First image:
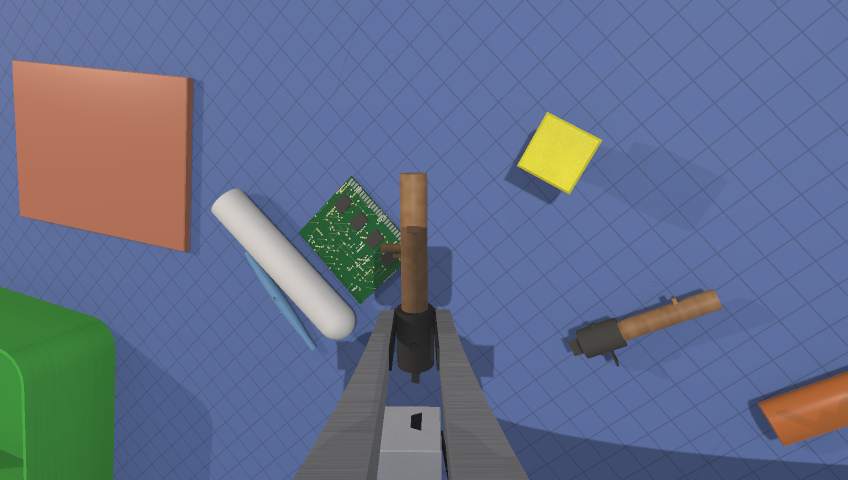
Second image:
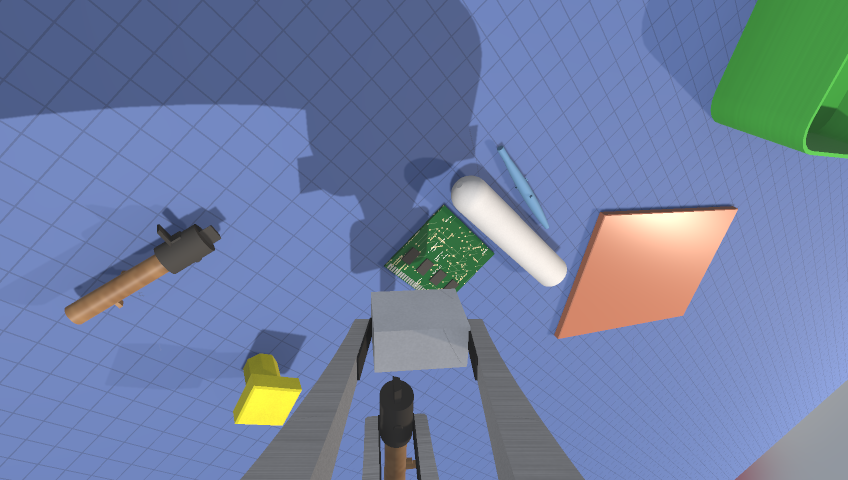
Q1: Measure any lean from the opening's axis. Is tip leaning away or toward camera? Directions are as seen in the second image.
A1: toward
